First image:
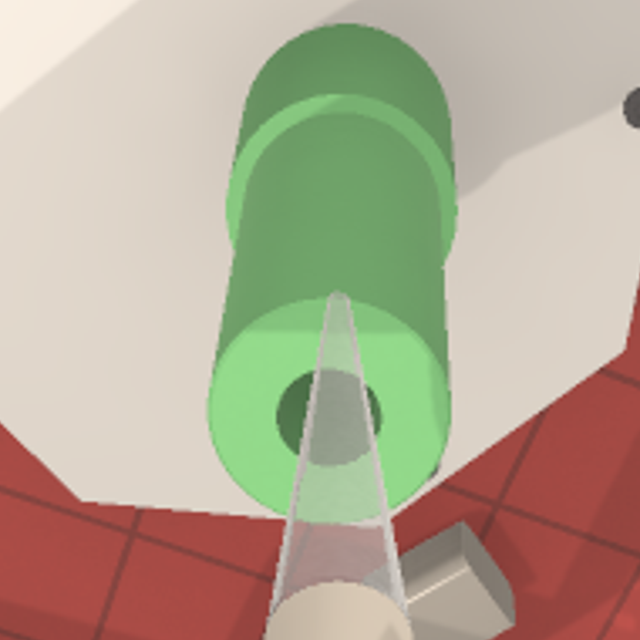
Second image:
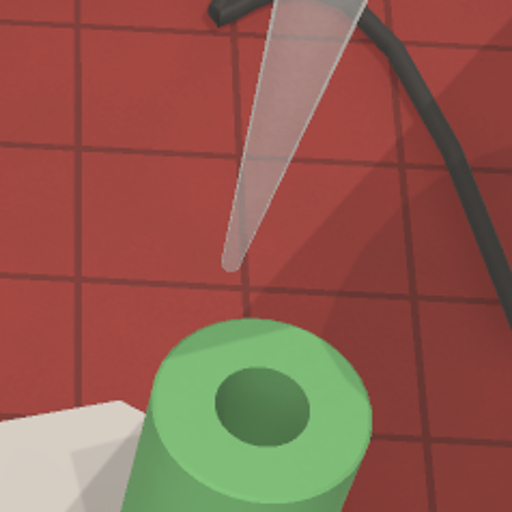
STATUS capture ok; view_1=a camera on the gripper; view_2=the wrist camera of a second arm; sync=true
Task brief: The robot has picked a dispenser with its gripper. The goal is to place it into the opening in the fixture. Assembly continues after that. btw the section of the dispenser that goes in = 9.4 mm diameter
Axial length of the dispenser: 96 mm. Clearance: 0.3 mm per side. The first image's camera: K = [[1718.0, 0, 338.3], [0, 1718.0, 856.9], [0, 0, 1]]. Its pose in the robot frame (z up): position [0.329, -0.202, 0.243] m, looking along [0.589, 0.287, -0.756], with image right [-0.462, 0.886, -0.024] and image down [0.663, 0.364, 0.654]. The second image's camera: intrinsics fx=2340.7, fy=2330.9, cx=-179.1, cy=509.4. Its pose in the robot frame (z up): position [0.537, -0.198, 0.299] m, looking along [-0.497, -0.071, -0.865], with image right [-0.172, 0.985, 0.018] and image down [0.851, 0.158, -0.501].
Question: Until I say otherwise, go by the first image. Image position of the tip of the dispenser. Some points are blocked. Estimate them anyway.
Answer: (338, 301)
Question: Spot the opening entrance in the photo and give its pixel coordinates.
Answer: (329, 418)
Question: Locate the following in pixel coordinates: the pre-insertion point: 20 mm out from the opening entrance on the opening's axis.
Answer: (322, 526)
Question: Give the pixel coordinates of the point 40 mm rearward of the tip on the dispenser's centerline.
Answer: (338, 547)
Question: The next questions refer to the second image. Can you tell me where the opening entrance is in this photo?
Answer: (262, 406)
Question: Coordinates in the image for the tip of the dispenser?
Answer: (230, 265)
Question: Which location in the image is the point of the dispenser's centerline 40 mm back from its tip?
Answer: (316, 7)
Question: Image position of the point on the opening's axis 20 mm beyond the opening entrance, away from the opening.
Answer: (299, 296)
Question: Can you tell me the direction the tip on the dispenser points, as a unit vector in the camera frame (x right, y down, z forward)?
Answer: [-0.05, 0.50, 0.87]
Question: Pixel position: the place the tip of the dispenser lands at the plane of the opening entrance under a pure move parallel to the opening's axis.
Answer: (220, 299)
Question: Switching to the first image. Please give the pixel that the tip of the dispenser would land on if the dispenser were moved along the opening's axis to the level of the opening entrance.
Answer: (340, 273)
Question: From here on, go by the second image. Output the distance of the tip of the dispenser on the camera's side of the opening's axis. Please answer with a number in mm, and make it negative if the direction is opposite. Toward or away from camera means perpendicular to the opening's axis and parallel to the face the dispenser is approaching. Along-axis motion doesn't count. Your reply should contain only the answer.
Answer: -11.9
